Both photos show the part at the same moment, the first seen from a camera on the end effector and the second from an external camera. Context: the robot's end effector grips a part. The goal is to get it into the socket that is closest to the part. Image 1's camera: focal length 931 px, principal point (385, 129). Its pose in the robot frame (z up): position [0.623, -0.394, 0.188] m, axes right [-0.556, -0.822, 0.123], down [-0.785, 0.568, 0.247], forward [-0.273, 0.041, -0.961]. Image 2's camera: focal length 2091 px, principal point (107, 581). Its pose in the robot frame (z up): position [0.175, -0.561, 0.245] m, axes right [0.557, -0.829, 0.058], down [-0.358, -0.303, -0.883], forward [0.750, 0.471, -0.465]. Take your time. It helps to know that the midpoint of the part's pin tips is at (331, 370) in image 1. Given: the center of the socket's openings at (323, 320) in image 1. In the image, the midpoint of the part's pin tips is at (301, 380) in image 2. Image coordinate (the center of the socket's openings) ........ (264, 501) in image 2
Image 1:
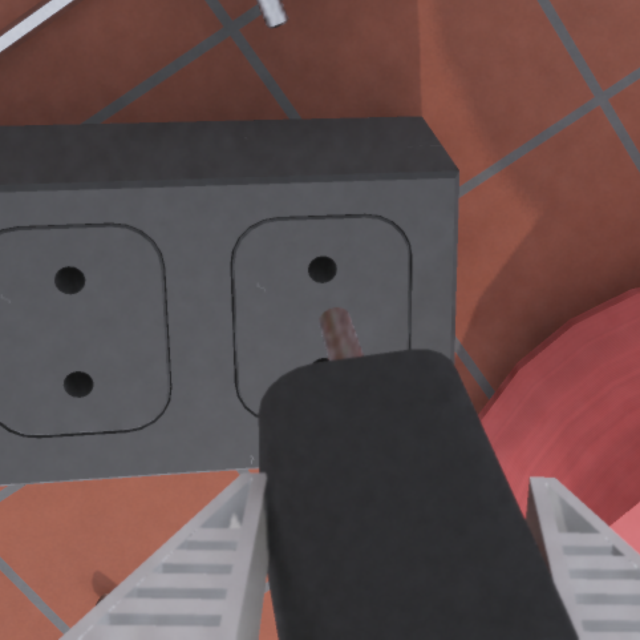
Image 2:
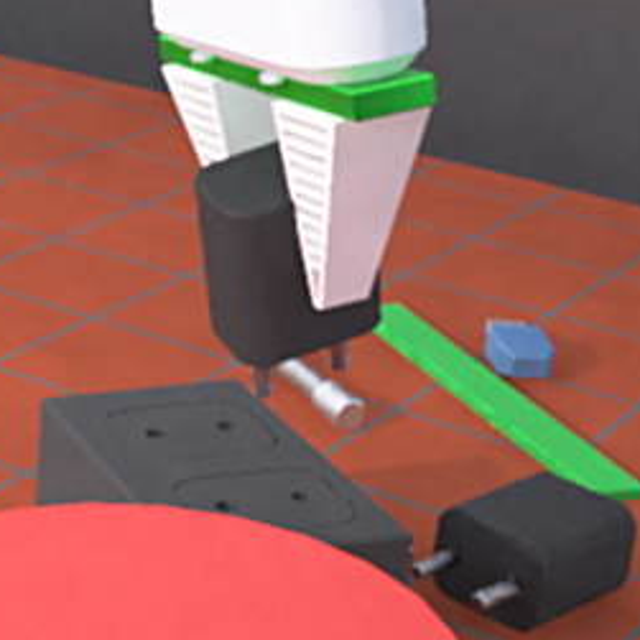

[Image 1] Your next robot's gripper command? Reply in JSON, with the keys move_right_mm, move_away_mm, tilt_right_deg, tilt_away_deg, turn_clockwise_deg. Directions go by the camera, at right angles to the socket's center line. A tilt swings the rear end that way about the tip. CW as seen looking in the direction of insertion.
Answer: {"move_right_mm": -0.3, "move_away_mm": 6.5, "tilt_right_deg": -6, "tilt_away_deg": -16, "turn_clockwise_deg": 0}
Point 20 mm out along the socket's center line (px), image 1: (330, 379)
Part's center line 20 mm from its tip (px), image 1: (365, 483)
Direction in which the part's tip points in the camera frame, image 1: [-0.25, -0.48, 0.84]
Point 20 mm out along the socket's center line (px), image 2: (272, 421)
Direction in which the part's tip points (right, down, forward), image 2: [0.13, 0.75, 0.65]
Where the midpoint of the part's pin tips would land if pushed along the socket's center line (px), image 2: (288, 497)
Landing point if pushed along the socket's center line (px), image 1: (320, 286)
